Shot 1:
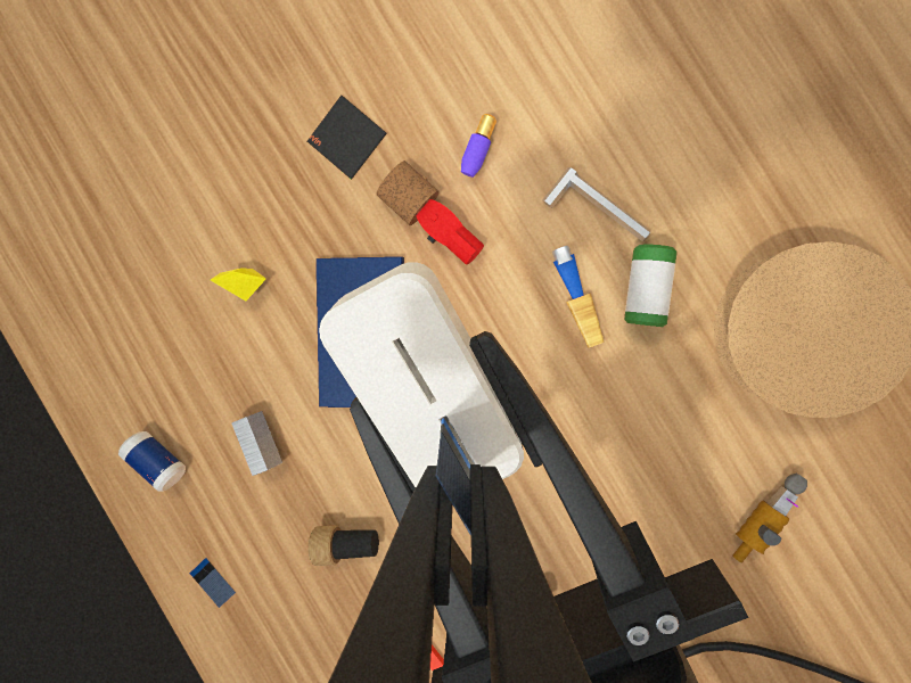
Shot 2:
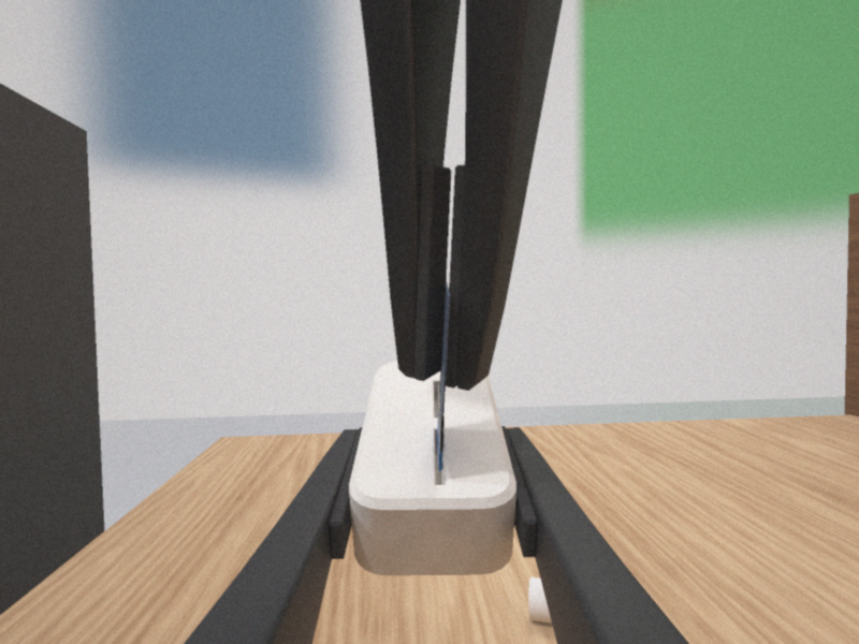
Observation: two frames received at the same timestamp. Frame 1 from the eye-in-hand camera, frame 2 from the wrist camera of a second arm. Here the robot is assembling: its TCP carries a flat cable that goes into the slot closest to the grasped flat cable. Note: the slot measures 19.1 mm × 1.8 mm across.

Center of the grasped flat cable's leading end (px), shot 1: (459, 447)
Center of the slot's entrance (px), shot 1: (460, 447)
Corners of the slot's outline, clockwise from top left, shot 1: (439, 419), (445, 416), (480, 473), (474, 476)
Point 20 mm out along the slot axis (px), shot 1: (460, 491)
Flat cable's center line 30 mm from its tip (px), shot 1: (458, 506)
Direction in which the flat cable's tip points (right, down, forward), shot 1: [0.01, -0.20, 0.98]
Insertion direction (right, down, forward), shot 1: [0.01, -0.31, 0.95]
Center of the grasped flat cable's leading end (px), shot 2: (439, 447)
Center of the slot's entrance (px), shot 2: (439, 453)
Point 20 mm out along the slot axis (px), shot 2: (438, 361)
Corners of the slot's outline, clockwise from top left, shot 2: (434, 428), (442, 428), (445, 484), (435, 484)
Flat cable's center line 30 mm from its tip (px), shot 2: (446, 300)
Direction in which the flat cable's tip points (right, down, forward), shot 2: [-0.04, 0.97, 0.23]
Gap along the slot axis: 1.0 mm
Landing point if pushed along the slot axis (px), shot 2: (439, 452)
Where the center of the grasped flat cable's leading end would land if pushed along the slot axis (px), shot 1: (459, 445)
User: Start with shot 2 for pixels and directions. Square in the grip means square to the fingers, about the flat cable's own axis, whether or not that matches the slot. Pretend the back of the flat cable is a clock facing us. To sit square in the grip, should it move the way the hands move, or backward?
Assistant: It should move the way the hands move, 28°.
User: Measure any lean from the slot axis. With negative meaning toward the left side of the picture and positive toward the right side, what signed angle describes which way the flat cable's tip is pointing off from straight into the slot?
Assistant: -3°
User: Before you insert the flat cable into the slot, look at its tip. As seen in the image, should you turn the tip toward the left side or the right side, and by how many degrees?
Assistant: The right side, 3 degrees
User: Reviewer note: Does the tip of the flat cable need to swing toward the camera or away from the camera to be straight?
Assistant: The tip needs to swing 6° away from the camera.
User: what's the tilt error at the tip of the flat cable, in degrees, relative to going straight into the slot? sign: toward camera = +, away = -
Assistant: +6°
